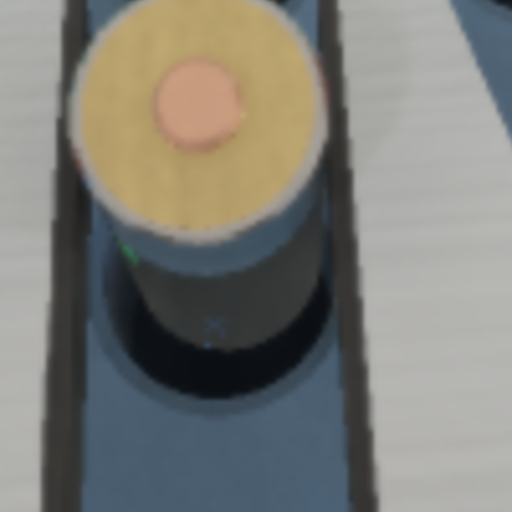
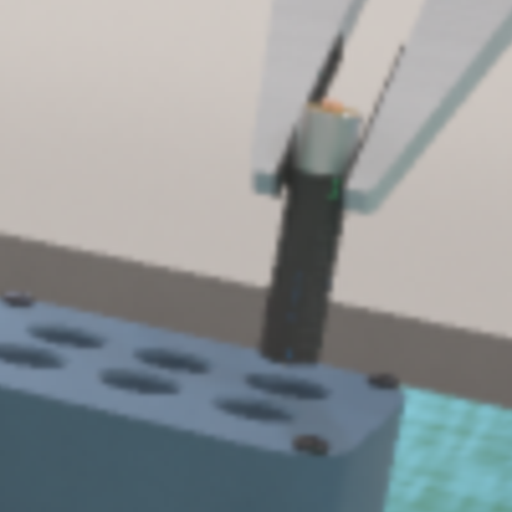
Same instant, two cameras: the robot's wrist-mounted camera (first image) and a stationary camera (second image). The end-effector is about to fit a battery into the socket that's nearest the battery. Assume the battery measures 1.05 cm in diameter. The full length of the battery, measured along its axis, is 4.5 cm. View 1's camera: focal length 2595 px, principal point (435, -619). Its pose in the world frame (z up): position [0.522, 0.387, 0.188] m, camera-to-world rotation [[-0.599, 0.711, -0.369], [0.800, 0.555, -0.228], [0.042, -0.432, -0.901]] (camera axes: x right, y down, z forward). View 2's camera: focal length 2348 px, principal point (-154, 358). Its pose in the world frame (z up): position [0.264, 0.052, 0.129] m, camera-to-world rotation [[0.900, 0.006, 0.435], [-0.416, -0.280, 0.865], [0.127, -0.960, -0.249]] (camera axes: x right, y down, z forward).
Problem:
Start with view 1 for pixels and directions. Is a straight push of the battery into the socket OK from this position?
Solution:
Yes. It's lined up and straight, so guide it straight in.
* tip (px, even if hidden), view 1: (228, 250)
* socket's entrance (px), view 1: (219, 272)
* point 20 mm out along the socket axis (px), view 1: (206, 224)
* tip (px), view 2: (287, 359)
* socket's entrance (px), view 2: (287, 386)
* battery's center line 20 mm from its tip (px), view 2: (307, 247)
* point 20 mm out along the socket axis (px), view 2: (307, 274)
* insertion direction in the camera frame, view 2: [-0.13, 0.96, 0.25]
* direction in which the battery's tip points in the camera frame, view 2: [-0.12, 0.96, 0.25]
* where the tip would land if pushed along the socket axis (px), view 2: (282, 385)
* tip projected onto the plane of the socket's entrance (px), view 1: (230, 261)
